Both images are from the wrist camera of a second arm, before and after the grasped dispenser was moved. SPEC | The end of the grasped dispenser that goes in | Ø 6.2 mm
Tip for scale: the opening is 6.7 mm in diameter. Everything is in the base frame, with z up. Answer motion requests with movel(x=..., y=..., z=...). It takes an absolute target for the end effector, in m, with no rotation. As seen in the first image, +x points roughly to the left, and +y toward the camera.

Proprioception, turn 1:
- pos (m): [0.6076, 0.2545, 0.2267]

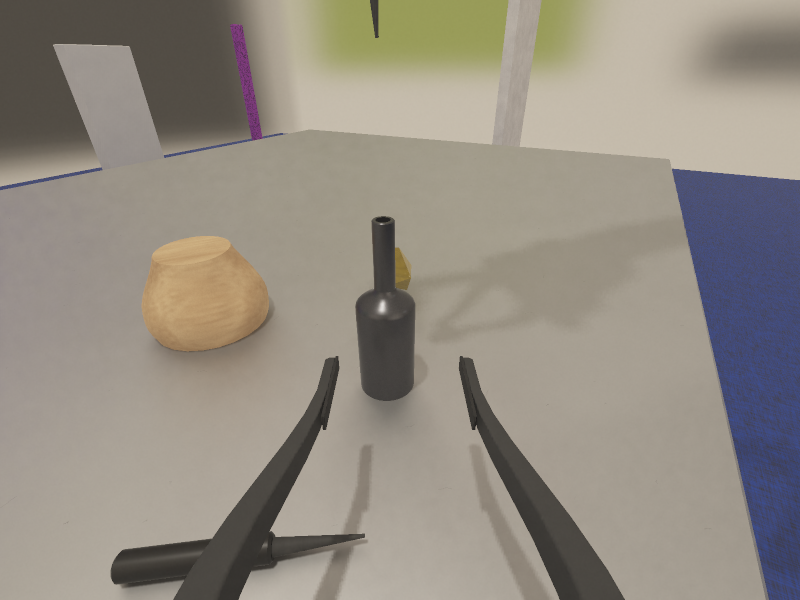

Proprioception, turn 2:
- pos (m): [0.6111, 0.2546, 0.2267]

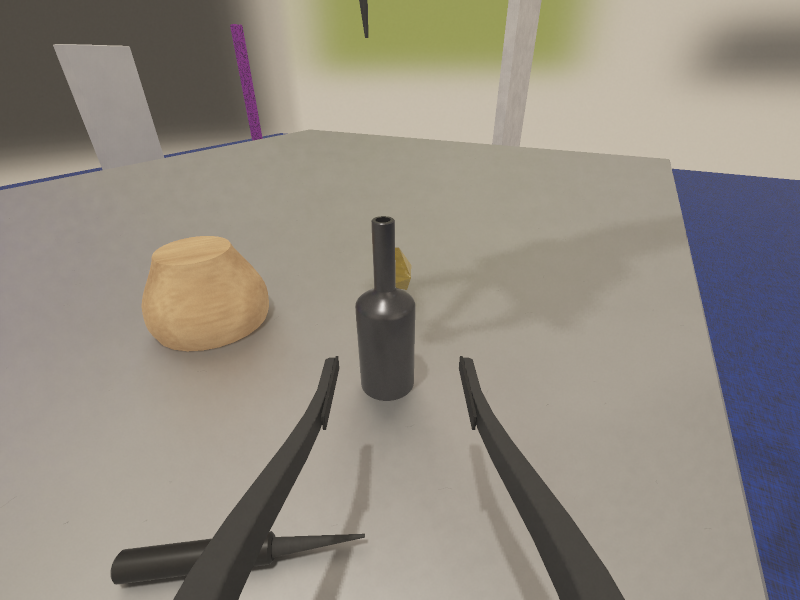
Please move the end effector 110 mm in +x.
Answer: movel(x=0.7211, y=0.2546, z=0.2267)
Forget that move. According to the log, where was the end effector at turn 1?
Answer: [0.6076, 0.2545, 0.2267]
